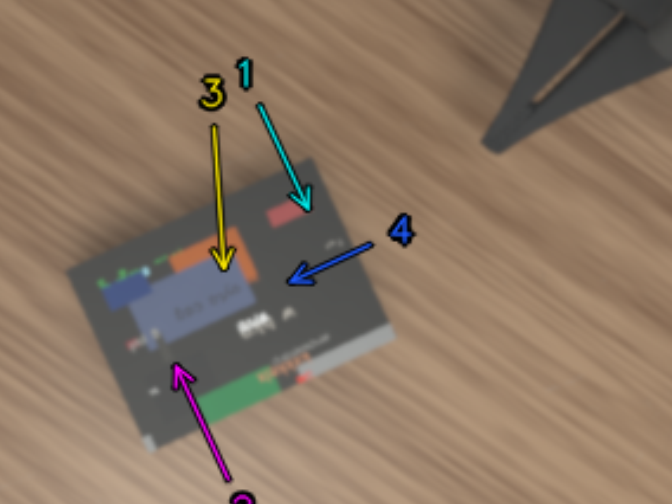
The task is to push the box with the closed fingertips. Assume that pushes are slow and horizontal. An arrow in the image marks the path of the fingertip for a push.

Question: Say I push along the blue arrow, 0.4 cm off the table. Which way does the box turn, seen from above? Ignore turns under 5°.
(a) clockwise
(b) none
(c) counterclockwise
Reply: b
